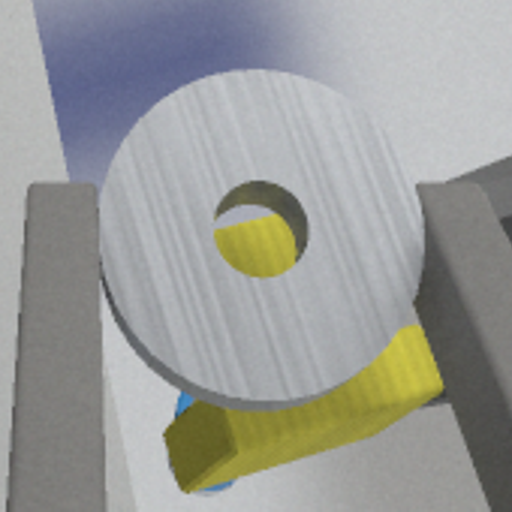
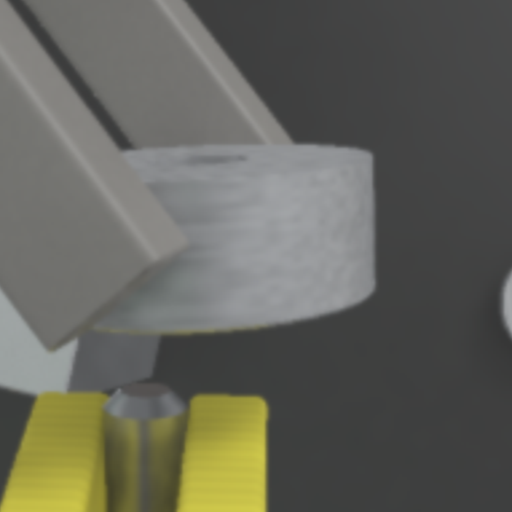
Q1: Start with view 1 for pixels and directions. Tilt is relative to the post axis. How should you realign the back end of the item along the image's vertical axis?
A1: Tilt it up
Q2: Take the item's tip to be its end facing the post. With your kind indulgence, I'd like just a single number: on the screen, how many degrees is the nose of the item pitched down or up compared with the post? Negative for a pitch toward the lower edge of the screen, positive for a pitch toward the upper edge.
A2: +3.9°
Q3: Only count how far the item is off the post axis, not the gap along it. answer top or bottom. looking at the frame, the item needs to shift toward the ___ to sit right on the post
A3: bottom
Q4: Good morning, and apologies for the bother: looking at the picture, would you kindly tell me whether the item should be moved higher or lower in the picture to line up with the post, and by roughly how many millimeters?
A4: Lower, by 5 mm
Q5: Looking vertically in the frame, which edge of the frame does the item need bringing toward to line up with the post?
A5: The bottom edge
